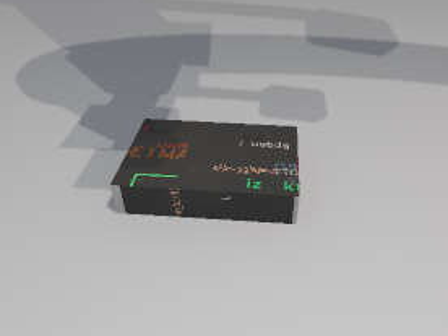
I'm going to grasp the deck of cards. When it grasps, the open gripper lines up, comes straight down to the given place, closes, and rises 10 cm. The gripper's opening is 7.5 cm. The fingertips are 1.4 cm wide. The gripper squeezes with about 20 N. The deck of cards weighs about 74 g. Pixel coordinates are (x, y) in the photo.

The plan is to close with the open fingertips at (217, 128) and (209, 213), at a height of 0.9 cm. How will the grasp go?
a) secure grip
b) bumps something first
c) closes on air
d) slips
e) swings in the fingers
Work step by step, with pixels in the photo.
Way in: clear.
The fingers overlap it by 0.9 cm from their tips.
Width at the pads: 6.2 cm
Once gripped, the pads press on it about 5° from head-on.
Weight: about 74 g
Center of mass: (213, 166), 0.0 cm horizontally from the middle of where it's gripped
The pads can hold that.
Answer: a
